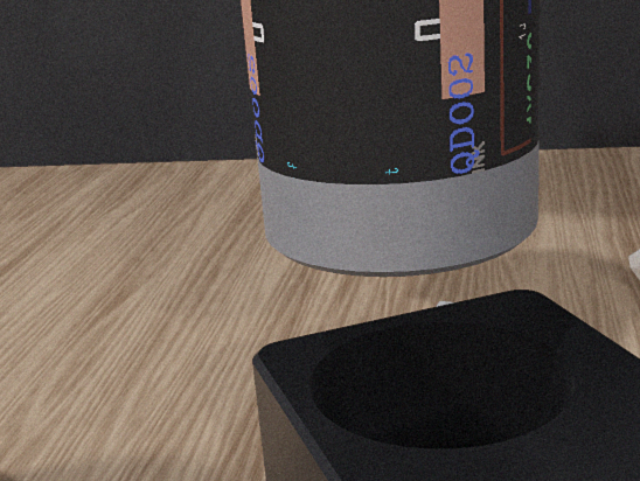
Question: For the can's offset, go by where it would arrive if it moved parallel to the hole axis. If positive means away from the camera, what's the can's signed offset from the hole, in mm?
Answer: +1.5 mm

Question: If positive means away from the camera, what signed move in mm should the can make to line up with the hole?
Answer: -1.5 mm

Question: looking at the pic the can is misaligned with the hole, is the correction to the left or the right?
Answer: to the right
